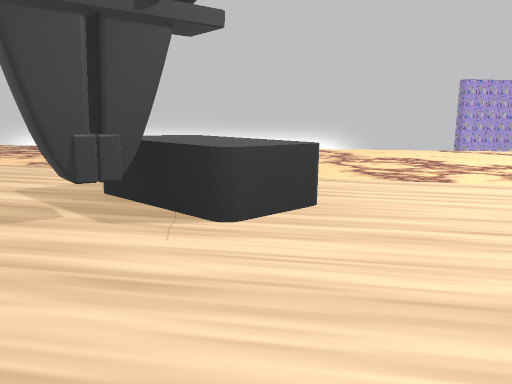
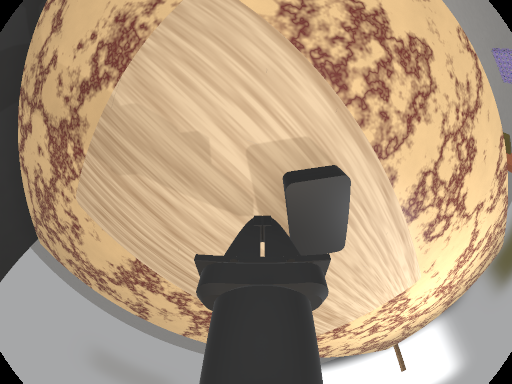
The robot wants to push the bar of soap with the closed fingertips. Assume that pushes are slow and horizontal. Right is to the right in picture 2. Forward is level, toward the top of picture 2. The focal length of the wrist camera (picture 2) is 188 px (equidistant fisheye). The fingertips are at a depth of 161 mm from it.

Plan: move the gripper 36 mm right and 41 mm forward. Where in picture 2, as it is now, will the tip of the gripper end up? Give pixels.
(309, 181)

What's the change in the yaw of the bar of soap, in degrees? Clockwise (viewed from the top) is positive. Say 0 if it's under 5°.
36
